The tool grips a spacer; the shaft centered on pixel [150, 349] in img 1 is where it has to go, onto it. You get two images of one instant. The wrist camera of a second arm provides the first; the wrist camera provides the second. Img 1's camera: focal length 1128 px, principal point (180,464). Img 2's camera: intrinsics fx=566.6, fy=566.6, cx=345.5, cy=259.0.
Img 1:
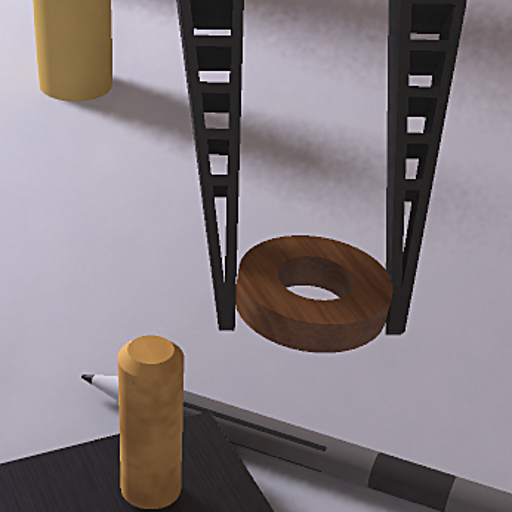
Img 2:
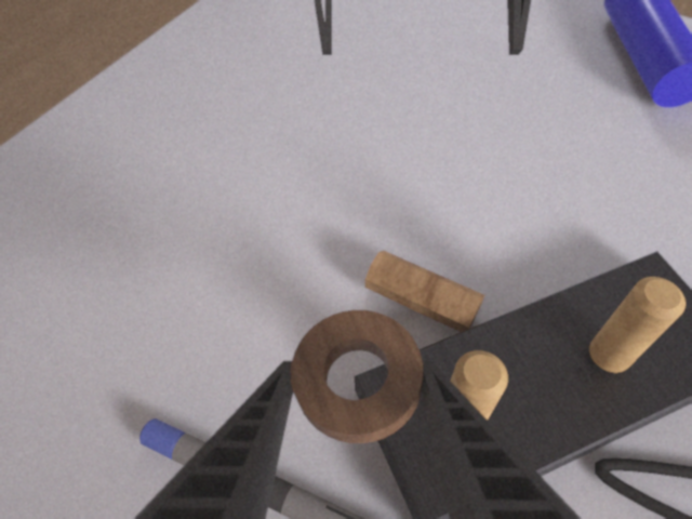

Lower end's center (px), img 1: (310,307)
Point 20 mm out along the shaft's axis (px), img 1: (150,263)
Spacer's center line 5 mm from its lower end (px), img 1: (314,285)
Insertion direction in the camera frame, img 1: [-0.02, 0.73, 0.69]
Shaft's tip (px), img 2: (482,371)
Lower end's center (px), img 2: (358,379)
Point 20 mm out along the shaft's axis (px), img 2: (498,336)
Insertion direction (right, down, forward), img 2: [0.03, 0.55, 0.83]
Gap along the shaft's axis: 7.8 mm
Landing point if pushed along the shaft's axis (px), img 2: (358,391)
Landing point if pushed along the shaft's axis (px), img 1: (306,338)
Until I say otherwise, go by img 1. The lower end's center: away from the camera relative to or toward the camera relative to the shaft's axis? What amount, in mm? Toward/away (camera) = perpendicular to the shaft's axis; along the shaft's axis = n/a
6.3 mm away
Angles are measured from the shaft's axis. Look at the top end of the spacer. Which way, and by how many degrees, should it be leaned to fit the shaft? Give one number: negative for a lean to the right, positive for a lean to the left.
+4°
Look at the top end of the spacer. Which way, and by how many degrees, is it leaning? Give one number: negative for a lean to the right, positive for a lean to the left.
-4°
